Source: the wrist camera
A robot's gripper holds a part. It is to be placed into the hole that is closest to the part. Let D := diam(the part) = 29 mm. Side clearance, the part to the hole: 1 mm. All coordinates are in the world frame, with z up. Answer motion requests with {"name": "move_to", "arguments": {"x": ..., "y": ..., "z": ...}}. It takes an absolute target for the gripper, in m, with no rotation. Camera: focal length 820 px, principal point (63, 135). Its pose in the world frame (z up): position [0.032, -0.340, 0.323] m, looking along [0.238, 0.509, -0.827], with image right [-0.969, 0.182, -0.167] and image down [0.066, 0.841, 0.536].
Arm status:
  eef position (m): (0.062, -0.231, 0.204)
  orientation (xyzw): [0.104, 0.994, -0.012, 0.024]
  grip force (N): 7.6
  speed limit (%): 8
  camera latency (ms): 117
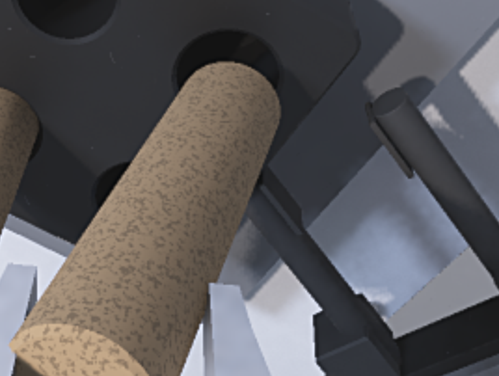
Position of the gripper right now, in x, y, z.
(0.062, -0.231, 0.204)
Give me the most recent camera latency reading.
117 ms
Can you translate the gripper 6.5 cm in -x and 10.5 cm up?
{"name": "move_to", "arguments": {"x": -0.003, "y": -0.231, "z": 0.309}}
